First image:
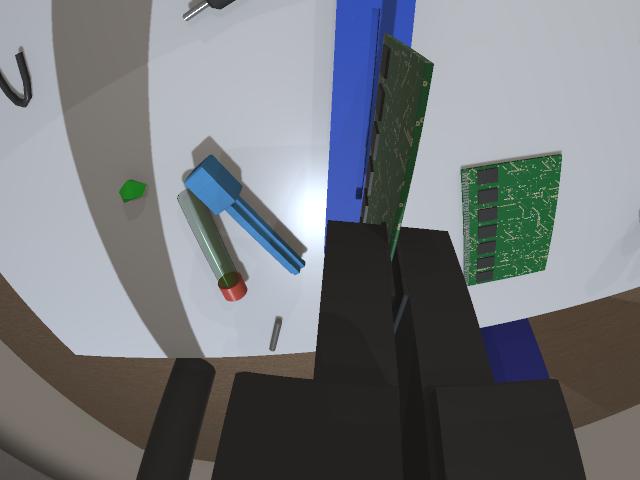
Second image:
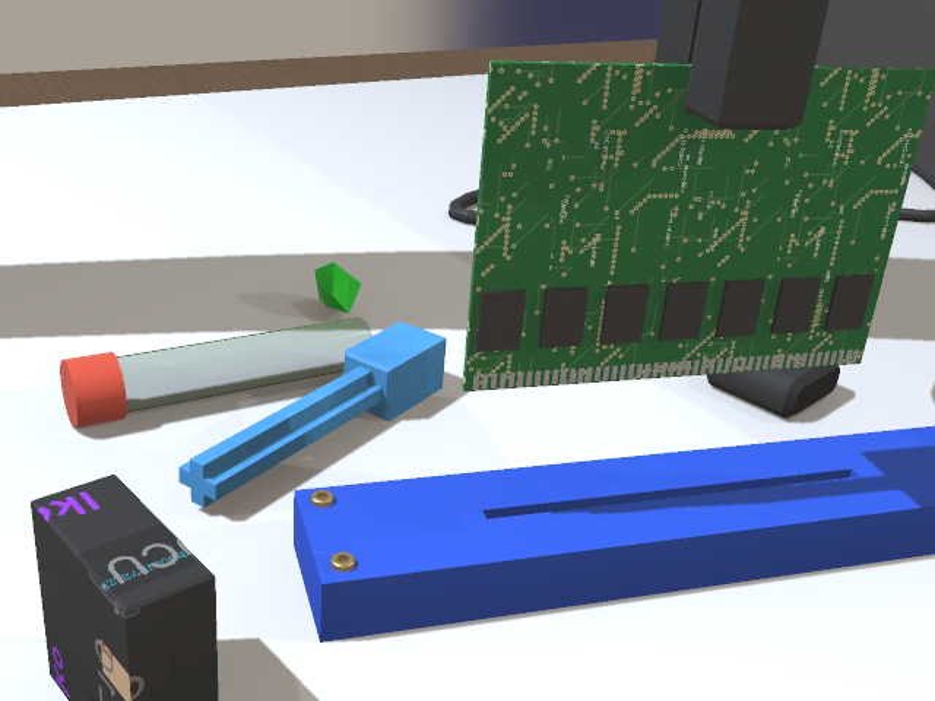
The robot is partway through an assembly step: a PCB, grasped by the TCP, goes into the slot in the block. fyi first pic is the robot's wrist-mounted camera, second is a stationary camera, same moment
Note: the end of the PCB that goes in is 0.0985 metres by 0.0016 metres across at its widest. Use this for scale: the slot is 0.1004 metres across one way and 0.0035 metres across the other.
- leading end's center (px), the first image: (370, 154)
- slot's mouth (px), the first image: (367, 111)
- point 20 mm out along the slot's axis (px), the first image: (370, 124)
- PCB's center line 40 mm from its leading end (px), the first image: (377, 208)
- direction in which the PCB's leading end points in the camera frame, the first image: [0.07, -0.62, 0.78]
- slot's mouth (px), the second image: (680, 492)
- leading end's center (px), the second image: (671, 375)
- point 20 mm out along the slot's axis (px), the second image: (695, 421)
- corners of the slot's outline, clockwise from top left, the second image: (485, 509), (848, 469), (857, 476), (490, 518)
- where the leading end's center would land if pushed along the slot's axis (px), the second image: (649, 496)
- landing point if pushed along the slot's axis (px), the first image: (366, 128)
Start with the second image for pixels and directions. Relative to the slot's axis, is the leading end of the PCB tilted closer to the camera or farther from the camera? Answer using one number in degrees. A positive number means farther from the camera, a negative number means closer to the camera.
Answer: 0
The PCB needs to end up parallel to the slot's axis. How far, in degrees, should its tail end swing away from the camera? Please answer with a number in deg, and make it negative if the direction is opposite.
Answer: 0
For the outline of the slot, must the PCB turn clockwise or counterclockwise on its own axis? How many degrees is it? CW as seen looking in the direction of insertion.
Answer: counterclockwise, 1°
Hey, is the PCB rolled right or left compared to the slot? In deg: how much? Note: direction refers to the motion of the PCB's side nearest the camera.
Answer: left, 1°
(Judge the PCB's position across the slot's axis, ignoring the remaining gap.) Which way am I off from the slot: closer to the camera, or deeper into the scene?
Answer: Closer to the camera.
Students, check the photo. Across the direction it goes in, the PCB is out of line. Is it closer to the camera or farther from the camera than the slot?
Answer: Closer
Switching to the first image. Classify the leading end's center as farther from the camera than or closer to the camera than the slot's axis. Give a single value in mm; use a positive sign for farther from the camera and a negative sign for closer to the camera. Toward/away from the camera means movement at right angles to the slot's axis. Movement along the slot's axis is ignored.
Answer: 8.5
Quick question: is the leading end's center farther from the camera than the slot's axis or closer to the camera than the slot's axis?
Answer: farther
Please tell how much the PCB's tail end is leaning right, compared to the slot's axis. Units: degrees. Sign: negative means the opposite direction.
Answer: 0
